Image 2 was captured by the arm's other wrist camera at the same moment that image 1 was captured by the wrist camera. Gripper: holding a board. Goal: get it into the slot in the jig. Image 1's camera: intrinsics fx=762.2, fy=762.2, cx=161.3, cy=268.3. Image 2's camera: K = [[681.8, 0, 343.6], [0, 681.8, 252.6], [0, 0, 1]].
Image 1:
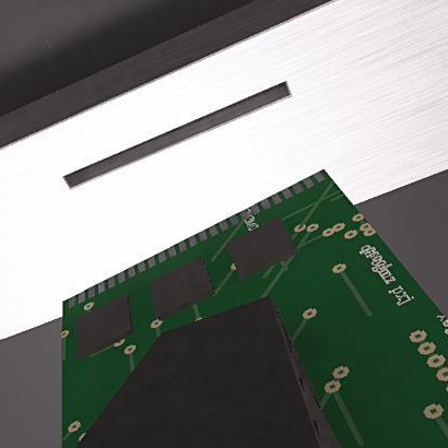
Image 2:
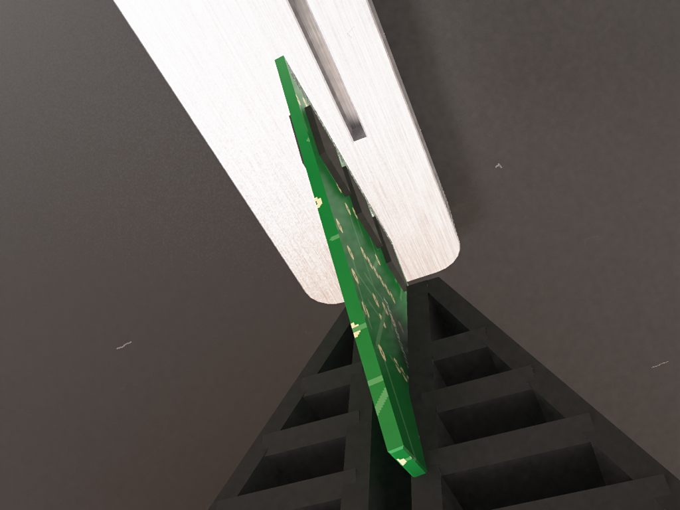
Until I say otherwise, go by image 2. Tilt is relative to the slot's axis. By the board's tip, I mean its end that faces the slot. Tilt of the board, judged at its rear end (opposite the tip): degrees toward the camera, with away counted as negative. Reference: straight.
-5°
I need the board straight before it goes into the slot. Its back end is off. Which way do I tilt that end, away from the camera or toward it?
Toward the camera.
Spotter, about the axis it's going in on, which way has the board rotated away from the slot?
Counterclockwise
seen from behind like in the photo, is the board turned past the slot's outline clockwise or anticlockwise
anticlockwise
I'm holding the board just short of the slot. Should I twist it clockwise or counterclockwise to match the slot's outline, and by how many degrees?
Clockwise, 2 degrees.
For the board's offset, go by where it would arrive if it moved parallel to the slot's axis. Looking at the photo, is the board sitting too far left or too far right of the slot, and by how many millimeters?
Too far right, 1.8 mm
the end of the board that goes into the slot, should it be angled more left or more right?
right
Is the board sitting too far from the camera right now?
Yes
